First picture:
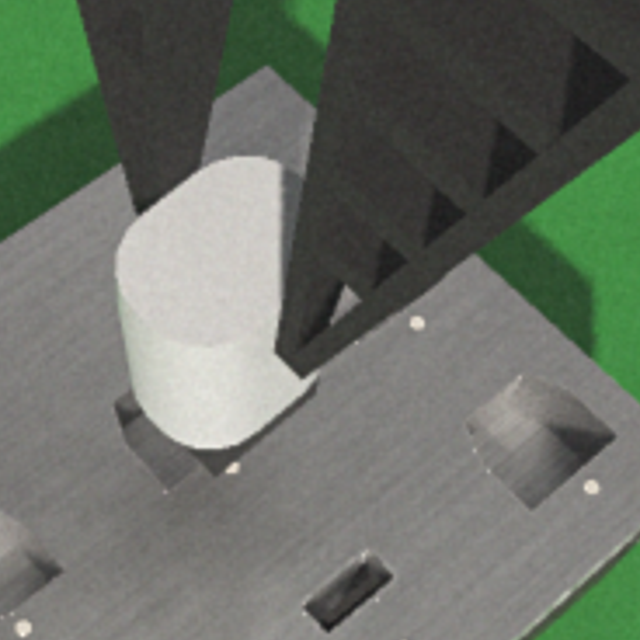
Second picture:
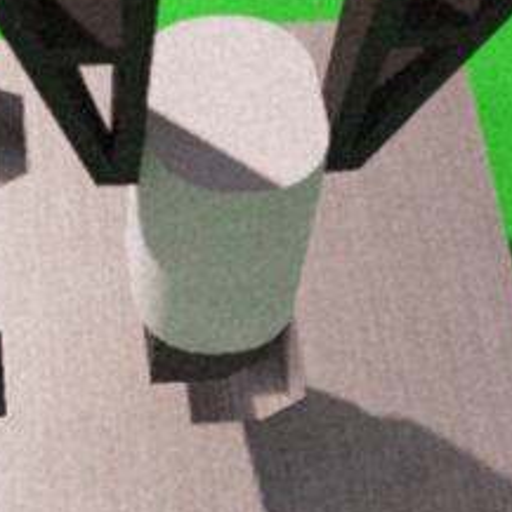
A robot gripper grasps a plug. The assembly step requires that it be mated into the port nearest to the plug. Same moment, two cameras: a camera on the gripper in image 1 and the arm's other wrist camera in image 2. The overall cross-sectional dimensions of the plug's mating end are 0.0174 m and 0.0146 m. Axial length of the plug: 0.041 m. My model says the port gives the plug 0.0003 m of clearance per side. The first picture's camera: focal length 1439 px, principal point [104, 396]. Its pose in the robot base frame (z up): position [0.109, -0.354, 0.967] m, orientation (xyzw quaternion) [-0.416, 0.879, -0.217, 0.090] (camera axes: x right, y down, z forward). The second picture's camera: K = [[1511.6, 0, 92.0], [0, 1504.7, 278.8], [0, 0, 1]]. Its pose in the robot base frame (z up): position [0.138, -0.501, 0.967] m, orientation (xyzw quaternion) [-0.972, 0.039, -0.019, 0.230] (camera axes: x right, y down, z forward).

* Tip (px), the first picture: [228, 397]
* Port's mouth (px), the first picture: [181, 414]
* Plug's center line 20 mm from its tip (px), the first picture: [227, 332]
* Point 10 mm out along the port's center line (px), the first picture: [187, 381]
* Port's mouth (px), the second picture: [241, 355]
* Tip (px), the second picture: [201, 320]
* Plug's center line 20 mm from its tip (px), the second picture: [215, 223]
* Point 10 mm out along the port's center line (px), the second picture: [250, 323]
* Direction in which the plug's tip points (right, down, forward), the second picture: [-0.02, 0.57, 0.82]
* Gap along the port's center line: 14.1 mm
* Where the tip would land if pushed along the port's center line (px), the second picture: [192, 366]
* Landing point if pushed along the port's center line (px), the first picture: [218, 443]
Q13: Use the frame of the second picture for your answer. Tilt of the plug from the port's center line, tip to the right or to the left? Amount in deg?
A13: Right, 2°
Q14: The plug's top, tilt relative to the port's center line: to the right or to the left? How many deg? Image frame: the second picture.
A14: Left, 2°
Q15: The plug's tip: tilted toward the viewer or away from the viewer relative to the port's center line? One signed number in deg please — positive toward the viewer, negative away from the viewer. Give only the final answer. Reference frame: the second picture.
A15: 8
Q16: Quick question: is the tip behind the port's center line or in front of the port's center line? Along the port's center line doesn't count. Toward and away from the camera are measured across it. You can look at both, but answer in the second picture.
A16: In front
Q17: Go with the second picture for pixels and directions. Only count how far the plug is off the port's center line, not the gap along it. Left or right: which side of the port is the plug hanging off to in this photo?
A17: left
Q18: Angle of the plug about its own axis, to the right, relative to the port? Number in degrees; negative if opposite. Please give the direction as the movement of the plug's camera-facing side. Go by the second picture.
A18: 0
